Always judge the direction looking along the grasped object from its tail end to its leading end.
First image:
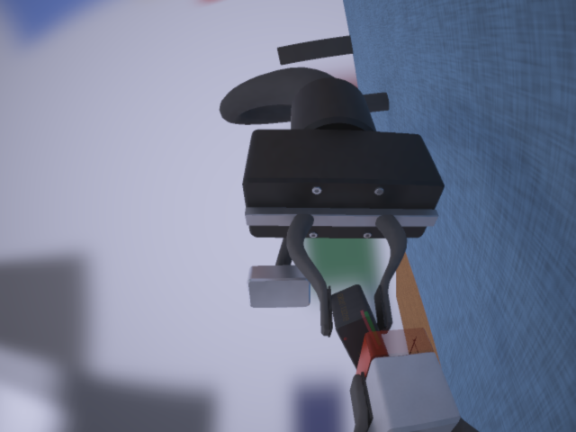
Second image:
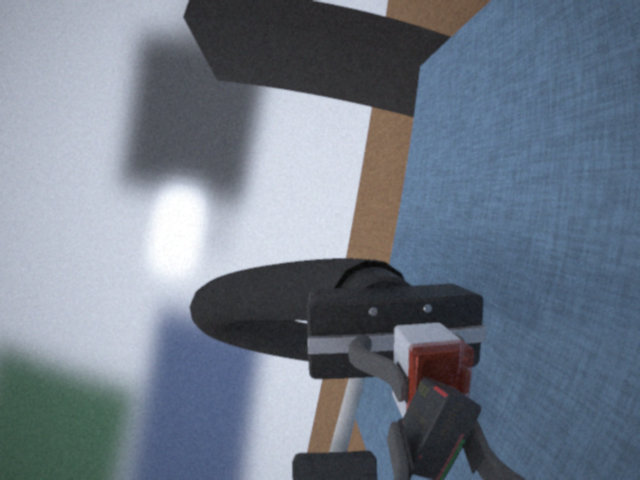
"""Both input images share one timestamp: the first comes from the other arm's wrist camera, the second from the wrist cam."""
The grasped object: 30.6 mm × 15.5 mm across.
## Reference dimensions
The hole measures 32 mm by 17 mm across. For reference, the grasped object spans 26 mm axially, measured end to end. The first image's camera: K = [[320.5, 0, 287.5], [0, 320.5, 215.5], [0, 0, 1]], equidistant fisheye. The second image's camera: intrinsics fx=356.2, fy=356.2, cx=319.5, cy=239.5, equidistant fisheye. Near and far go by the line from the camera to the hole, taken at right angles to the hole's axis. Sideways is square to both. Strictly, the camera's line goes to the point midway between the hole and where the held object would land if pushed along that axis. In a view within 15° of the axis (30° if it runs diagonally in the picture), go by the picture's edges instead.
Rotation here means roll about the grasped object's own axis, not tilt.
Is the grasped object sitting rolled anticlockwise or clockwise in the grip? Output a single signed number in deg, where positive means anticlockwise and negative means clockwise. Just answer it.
-26
